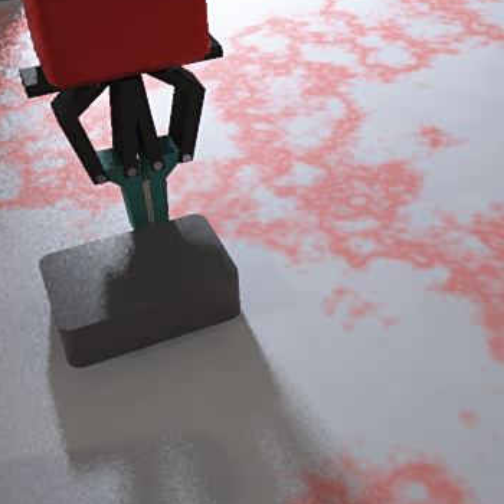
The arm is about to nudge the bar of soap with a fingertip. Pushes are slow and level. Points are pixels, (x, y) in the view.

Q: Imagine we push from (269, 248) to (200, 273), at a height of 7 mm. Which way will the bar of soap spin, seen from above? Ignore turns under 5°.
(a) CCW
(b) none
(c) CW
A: b
